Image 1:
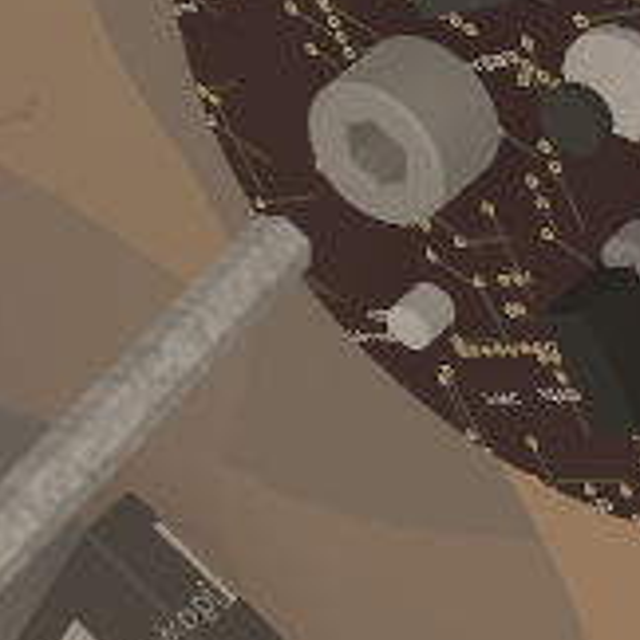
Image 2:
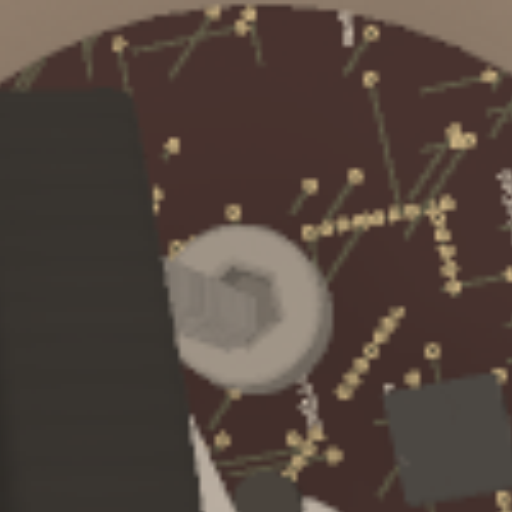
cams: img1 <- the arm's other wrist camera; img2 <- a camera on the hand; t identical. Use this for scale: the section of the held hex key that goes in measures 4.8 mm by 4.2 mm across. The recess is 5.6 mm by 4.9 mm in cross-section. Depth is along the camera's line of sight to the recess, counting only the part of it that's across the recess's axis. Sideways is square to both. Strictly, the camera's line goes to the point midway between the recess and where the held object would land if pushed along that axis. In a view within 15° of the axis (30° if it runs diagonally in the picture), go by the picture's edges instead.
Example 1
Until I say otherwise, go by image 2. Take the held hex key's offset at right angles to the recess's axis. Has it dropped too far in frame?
Yes
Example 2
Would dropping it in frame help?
No
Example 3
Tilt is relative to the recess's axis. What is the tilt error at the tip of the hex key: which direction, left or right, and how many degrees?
Right, 6°
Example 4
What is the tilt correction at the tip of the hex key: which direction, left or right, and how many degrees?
Left, 6°
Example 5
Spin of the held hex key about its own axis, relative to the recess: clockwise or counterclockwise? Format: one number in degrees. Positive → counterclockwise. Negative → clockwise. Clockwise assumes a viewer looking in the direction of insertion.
-8
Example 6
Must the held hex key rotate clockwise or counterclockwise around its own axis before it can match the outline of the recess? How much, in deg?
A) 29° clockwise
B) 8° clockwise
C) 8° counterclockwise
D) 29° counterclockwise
C
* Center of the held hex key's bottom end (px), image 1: (286, 237)
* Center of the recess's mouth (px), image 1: (371, 157)
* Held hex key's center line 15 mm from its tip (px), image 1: (150, 379)
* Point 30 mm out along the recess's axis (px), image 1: (86, 396)
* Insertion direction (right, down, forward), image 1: [0.70, -0.57, 0.43]
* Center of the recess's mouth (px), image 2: (239, 303)
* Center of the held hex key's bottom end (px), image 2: (228, 317)
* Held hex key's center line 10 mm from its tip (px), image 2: (189, 302)
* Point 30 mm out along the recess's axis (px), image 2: (166, 247)
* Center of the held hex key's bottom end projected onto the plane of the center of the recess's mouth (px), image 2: (253, 336)
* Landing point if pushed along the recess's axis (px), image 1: (393, 147)
